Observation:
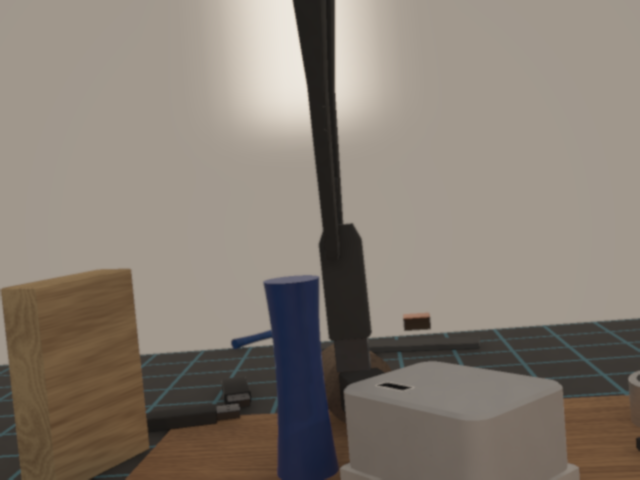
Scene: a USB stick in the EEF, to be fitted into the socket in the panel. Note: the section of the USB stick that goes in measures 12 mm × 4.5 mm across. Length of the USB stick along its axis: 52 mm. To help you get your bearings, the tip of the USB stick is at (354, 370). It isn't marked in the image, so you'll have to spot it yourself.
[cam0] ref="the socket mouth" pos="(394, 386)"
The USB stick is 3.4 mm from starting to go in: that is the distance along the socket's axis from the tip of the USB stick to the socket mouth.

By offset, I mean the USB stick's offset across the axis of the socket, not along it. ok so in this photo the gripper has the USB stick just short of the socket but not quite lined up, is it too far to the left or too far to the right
too far to the left
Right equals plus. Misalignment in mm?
-13.6 mm
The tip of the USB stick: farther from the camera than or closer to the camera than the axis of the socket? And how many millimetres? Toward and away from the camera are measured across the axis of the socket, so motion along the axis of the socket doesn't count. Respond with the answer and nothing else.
13.3 mm farther
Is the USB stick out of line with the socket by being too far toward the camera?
No
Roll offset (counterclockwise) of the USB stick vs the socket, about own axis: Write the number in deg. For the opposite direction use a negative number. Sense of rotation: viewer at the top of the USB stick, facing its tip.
41
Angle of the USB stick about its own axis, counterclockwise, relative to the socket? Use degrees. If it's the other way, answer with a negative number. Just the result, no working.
41
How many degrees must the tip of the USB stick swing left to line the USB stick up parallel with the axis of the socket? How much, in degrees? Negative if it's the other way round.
1
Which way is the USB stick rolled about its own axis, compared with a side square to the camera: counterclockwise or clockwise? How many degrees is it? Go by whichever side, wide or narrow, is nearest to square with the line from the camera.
8 deg clockwise
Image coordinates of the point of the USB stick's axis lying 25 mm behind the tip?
(346, 301)
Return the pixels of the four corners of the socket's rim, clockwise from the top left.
(376, 385), (386, 382), (413, 387), (402, 391)
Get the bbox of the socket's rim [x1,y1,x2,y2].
[376, 382, 413, 391]
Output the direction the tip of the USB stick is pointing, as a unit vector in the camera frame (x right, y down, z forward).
[0.11, 0.99, 0.06]
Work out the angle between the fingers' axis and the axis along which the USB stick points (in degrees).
1
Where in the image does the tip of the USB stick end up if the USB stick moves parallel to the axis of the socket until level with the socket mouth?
(354, 379)
